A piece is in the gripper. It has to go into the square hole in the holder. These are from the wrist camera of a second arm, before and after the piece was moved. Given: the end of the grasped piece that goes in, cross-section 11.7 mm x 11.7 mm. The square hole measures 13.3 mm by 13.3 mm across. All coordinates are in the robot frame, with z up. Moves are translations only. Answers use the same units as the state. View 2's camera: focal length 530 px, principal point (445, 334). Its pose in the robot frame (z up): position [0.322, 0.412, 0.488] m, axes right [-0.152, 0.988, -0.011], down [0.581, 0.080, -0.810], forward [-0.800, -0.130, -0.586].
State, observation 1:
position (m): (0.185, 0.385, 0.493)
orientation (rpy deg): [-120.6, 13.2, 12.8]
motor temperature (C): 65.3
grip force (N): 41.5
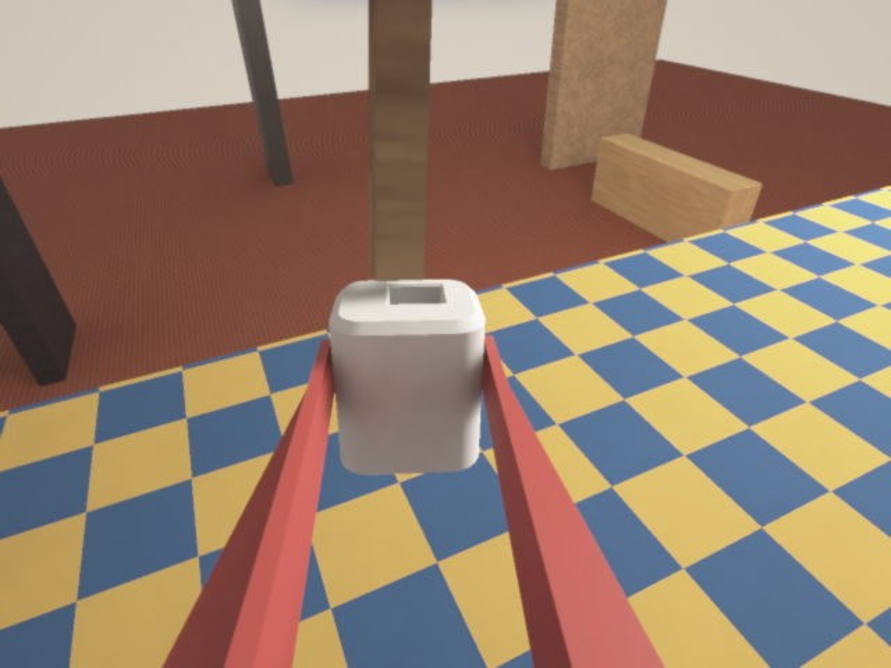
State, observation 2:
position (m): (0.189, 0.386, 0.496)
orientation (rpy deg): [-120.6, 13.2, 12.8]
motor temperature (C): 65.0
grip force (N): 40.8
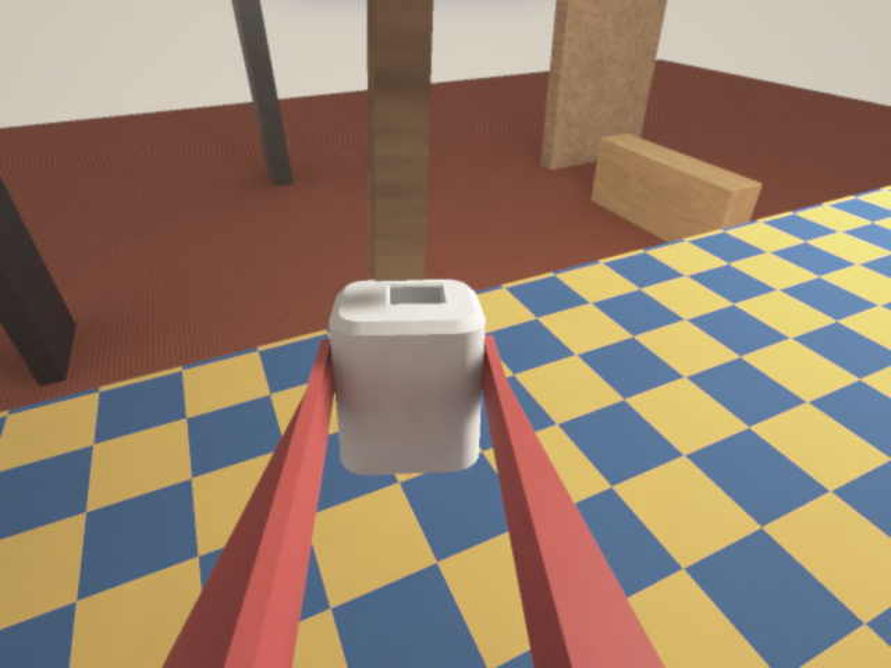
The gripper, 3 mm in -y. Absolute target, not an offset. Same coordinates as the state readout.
(0.189, 0.383, 0.496)
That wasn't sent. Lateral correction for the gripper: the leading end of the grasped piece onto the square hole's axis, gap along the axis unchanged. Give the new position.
(0.187, 0.390, 0.496)
